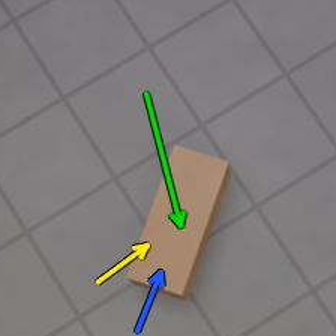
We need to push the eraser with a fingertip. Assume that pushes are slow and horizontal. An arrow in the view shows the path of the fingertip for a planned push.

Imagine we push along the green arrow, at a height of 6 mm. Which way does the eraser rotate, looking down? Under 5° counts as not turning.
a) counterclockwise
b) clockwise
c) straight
b
